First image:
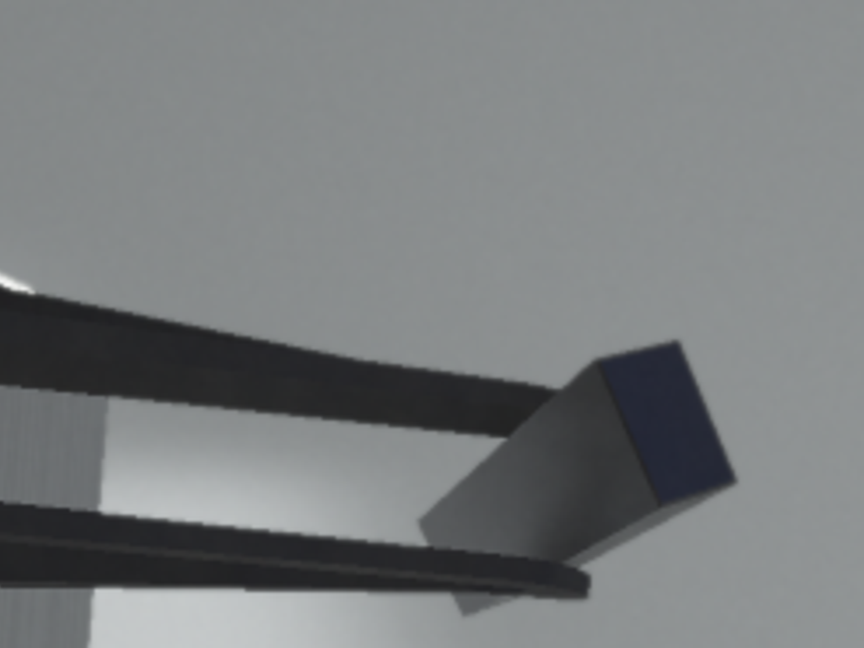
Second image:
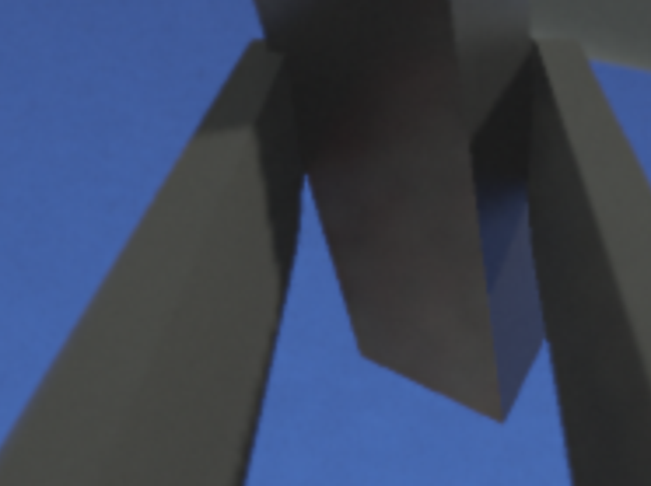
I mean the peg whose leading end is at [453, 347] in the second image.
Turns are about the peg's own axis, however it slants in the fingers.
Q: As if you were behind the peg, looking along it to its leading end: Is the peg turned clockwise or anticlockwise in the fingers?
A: Clockwise

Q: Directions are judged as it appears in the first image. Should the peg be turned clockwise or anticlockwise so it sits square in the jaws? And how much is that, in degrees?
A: Clockwise, 28°

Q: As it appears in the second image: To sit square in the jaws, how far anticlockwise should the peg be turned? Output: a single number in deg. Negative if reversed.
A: 28

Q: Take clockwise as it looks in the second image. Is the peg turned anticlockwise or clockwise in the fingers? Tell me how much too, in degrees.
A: Clockwise, 28°
